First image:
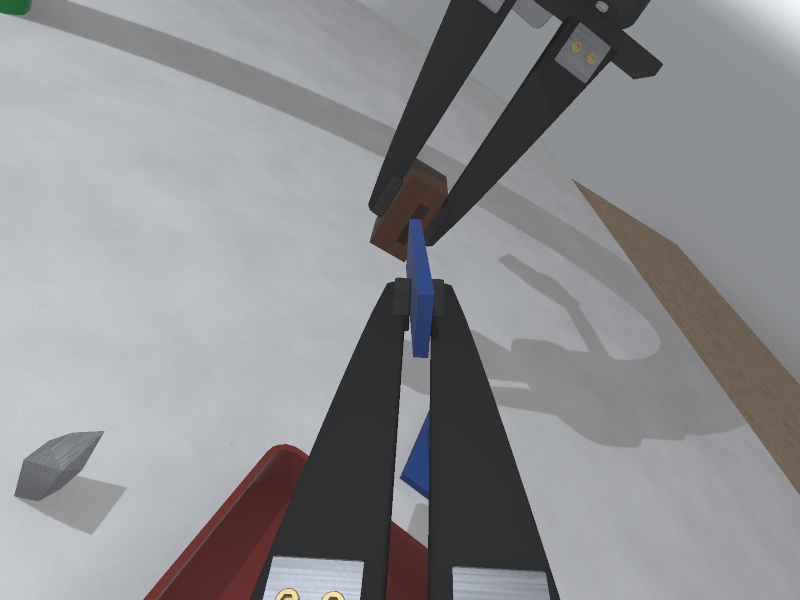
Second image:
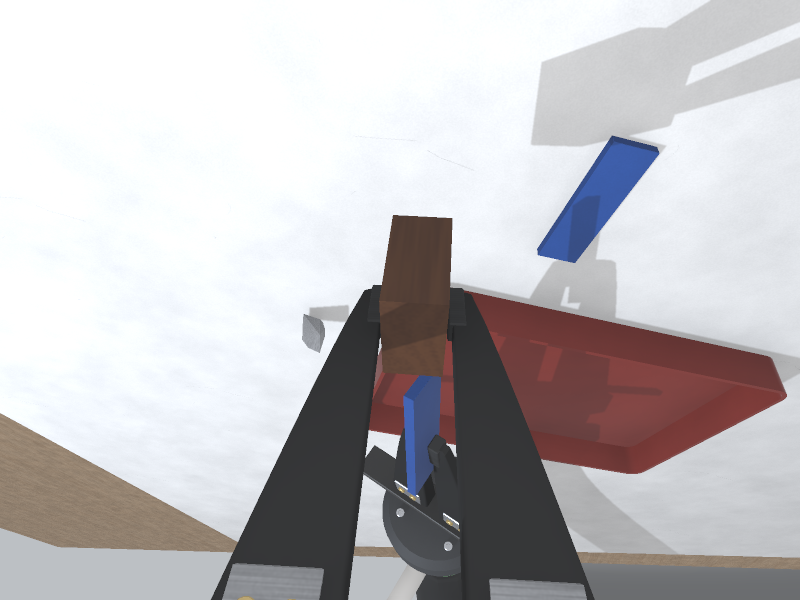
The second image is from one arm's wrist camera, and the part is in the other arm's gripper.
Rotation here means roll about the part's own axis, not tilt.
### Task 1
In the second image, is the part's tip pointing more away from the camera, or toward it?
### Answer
toward
